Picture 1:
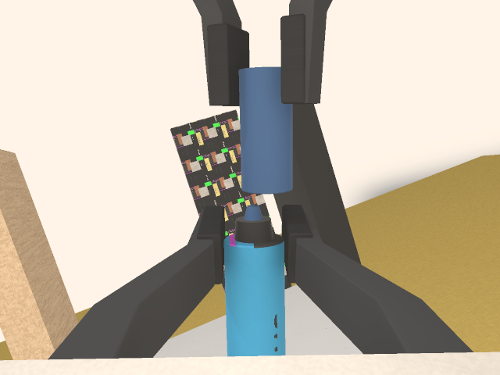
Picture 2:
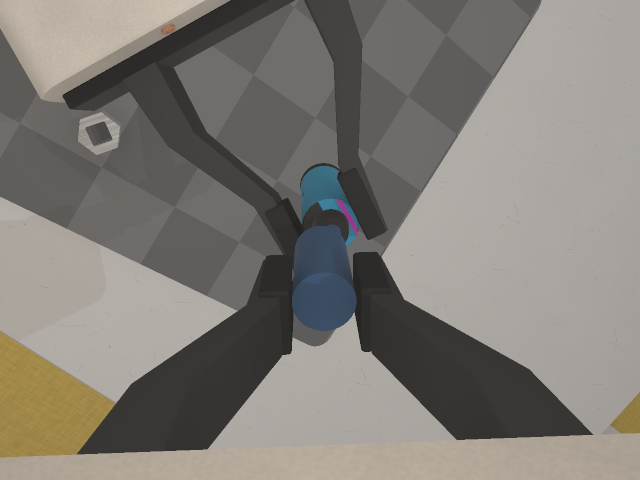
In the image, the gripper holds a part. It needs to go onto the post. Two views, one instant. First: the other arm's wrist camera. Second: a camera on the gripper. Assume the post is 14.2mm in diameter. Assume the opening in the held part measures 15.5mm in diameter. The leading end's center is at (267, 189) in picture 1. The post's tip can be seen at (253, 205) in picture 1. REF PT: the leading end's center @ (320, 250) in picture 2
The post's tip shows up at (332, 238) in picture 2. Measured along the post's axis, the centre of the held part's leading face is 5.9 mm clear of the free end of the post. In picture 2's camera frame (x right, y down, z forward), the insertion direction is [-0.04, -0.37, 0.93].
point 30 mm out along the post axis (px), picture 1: (251, 122)
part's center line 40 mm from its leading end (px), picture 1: (265, 74)
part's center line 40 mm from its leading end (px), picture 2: (324, 299)
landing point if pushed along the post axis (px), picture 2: (319, 243)
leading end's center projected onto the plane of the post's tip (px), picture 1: (267, 205)

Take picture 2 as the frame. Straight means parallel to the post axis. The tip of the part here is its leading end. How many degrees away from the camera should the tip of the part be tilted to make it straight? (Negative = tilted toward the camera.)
-2.4°

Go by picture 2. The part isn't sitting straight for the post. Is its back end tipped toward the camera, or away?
Toward

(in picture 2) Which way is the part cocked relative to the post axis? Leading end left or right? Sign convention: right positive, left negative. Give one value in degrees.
0.9

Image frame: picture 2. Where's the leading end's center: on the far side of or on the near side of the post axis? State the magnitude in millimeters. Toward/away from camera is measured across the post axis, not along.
far side, 1.5 mm
